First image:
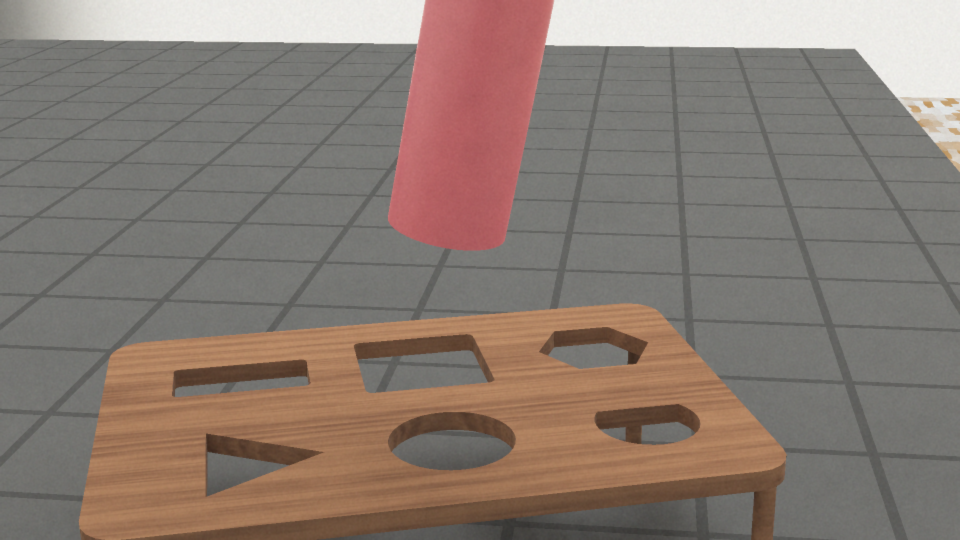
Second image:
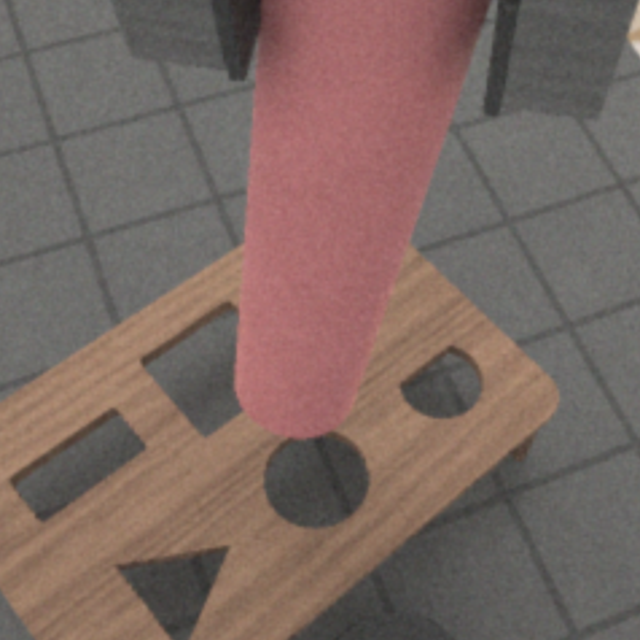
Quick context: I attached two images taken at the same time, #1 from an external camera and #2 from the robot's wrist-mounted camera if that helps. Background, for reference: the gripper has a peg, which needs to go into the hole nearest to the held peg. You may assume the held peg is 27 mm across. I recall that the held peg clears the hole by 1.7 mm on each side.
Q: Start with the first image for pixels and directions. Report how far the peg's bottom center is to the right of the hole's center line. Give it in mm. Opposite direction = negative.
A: 0
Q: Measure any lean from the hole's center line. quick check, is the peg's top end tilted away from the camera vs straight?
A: no
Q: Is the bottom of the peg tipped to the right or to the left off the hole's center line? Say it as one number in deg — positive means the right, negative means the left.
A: -11.1
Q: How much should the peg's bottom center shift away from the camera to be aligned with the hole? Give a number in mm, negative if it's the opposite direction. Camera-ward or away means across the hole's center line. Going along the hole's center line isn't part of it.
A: -2
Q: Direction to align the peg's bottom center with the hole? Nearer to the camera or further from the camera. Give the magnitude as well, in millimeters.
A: 2 mm nearer
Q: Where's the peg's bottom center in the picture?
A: (446, 227)
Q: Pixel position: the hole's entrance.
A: (451, 439)
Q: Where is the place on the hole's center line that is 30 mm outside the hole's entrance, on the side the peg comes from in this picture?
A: (449, 322)
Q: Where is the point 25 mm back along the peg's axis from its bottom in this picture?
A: (466, 121)
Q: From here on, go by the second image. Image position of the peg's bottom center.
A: (296, 384)
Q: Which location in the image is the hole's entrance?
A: (316, 477)
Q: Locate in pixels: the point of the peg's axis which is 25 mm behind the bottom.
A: (310, 317)
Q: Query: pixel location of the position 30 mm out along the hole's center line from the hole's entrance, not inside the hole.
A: (309, 433)
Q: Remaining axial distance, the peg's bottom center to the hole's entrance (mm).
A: 52 mm
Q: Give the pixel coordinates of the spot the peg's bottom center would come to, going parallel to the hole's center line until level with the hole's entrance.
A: (311, 471)
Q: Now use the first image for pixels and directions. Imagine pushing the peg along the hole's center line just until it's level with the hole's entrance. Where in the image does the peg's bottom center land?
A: (450, 435)
